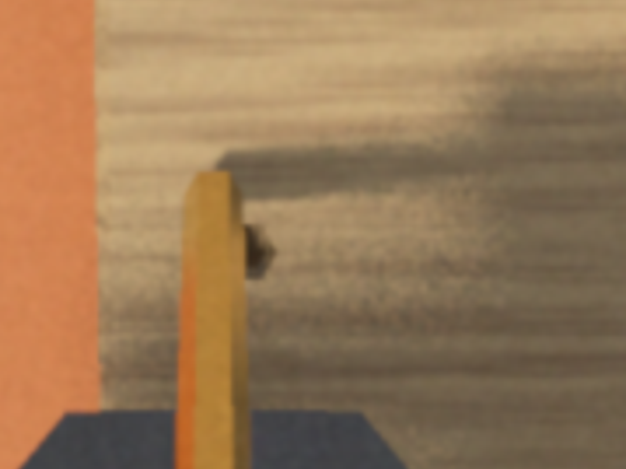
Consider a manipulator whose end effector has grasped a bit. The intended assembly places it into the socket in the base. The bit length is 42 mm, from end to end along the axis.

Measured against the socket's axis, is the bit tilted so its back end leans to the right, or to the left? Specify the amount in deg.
1° left
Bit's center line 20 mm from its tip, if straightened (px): (224, 262)

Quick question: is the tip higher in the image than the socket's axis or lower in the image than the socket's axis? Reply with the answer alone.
Higher

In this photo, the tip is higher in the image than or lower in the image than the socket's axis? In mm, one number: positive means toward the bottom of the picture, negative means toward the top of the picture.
-4
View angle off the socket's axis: 11°

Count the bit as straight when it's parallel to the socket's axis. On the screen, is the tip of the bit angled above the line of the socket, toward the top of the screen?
Yes

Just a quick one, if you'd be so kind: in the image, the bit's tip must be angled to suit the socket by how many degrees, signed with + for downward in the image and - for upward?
+13°

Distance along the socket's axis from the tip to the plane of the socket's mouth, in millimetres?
Can't tell exactly when looking along the axis: probably 0 to 8 mm. A side view would help.
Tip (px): (213, 193)
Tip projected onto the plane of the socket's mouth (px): (212, 187)
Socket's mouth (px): (245, 252)
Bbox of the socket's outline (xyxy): [214, 224, 276, 280]
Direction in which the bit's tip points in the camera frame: [0.00, -0.50, 0.86]
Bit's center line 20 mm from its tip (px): (213, 352)
